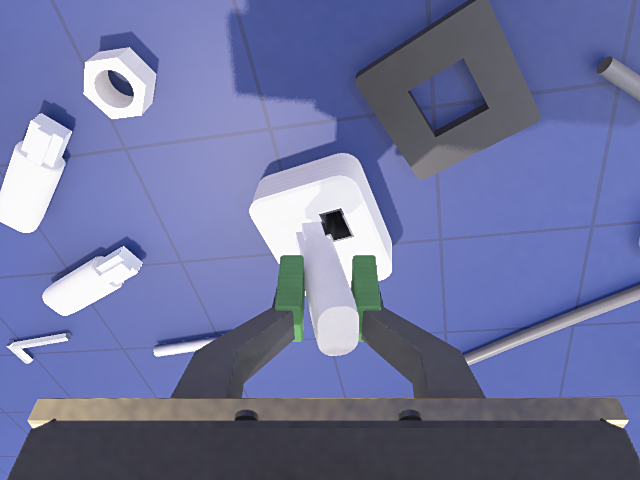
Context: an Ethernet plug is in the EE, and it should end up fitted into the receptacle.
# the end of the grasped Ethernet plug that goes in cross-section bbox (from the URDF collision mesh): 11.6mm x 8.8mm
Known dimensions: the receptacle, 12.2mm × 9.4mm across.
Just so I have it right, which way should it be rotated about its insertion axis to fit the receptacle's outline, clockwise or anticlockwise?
Anticlockwise

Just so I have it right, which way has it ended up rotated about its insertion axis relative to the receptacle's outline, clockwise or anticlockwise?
Clockwise

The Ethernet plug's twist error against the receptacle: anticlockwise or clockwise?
The twist error is clockwise.

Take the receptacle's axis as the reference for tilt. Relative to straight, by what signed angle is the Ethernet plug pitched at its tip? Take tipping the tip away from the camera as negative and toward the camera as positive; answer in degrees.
-12°

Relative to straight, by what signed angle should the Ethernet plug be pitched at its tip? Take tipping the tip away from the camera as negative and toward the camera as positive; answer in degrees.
+12°

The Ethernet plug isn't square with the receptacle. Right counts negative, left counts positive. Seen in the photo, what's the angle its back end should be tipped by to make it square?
13°

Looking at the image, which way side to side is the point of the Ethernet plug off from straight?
Left

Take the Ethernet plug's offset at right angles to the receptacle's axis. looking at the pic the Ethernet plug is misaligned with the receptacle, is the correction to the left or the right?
to the right

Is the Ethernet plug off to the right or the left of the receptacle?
It's off to the left.
